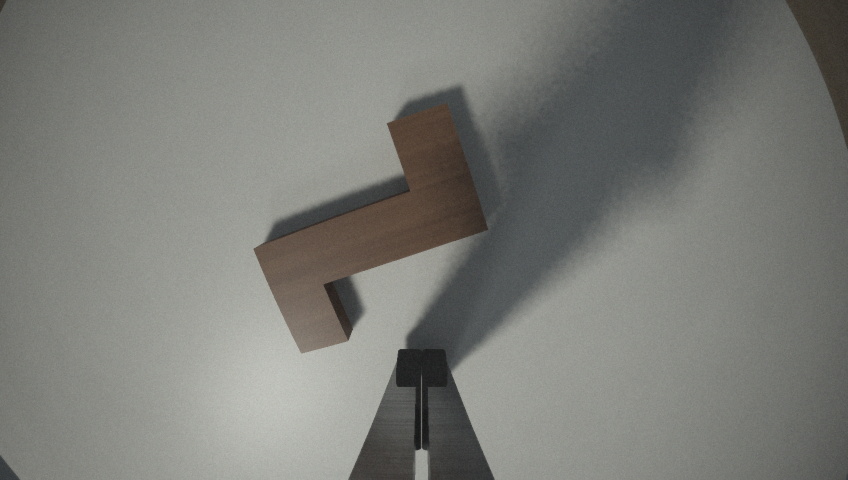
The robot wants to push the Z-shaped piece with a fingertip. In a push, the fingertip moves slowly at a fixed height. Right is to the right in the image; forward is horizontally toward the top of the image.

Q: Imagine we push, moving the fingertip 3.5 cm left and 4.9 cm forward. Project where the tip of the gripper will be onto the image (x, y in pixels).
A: (323, 248)

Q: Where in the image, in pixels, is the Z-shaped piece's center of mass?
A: (366, 236)

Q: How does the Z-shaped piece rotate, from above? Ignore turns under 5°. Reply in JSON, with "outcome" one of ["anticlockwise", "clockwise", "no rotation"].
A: {"outcome": "clockwise"}

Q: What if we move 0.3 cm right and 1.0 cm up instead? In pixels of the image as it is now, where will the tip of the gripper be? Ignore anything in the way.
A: (429, 383)
